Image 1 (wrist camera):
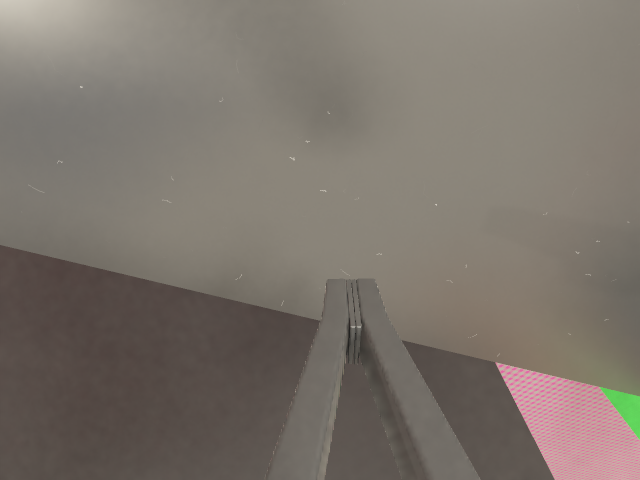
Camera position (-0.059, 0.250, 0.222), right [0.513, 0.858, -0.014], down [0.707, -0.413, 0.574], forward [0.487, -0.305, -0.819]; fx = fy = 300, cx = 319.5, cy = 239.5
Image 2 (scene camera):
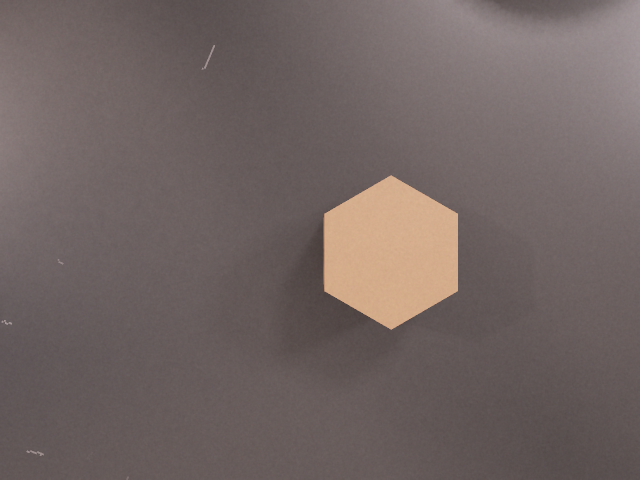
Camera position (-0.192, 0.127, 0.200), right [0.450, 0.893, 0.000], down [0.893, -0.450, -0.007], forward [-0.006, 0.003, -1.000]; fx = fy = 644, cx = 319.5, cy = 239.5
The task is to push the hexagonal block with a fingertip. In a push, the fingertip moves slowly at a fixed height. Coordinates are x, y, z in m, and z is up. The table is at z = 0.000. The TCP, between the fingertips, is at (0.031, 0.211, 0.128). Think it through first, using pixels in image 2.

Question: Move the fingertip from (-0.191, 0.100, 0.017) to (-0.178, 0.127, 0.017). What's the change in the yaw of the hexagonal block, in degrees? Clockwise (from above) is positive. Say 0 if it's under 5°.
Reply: Center of mass: (384, 251)
Path: (237, 289) to (341, 289)
Looking along the push, its line passes 0.011 m right of the center of mass.
Pushing on the right turns it counterclockwise.
Answer: -6
